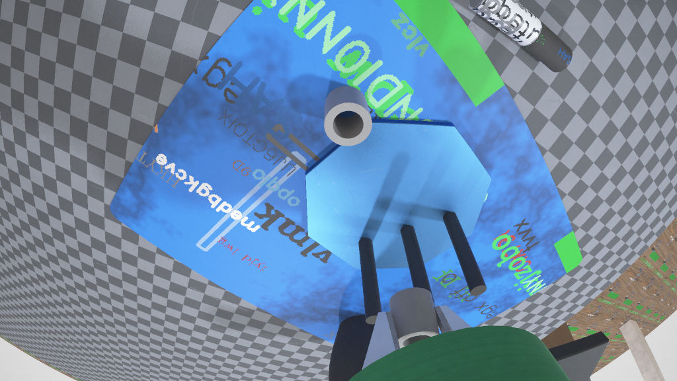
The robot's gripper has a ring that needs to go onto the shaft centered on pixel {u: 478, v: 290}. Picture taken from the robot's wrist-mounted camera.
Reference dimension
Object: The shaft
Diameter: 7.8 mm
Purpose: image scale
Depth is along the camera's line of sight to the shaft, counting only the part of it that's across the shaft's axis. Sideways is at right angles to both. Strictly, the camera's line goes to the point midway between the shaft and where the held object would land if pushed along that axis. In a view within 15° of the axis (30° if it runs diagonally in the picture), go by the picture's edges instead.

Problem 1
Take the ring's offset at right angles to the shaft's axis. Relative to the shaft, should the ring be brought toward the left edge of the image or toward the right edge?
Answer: It should be brought toward the right edge.
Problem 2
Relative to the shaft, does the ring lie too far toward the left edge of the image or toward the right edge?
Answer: It lies too far toward the left edge.
